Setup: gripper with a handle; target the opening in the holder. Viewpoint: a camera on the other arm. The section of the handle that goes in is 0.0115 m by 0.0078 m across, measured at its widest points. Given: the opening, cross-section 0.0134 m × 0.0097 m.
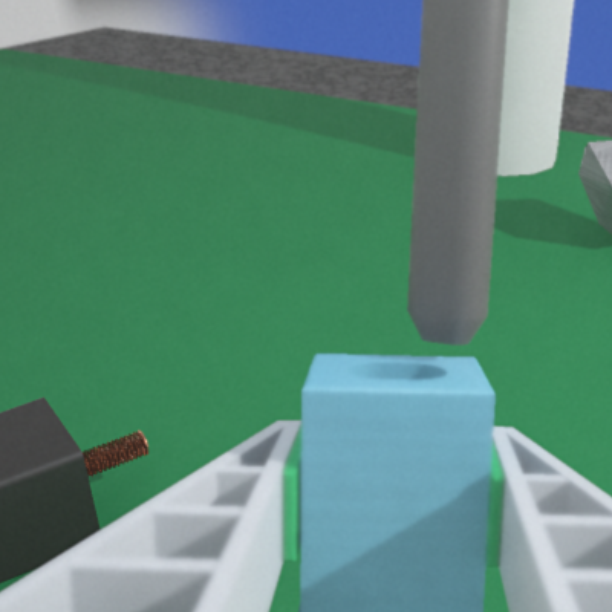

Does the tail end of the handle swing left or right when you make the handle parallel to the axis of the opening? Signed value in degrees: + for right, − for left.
-1

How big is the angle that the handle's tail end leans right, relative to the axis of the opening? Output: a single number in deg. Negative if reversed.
+1
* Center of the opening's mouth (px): (397, 370)
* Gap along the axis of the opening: 2.8 mm

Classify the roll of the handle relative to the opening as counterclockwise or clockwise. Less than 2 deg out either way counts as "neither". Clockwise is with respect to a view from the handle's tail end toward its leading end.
Clockwise
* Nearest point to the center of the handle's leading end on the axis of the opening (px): (398, 350)
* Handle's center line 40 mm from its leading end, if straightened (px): (457, 43)
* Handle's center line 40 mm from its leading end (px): (462, 44)
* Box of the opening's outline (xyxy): [347, 362, 447, 379]

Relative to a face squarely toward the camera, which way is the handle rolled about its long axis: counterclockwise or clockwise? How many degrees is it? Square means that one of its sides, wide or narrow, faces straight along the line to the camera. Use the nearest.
Clockwise, 20 deg

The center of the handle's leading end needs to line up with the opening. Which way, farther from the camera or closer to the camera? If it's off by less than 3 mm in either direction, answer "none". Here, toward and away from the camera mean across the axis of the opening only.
Closer

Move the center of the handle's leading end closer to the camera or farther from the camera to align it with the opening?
Closer

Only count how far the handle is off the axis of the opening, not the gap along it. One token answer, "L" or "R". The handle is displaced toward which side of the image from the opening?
R

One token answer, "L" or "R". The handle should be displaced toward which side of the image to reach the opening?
L
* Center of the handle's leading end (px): (445, 340)
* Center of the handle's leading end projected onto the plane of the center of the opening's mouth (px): (444, 360)
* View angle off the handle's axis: 80 deg
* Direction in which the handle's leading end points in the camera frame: [-0.05, 0.98, 0.19]
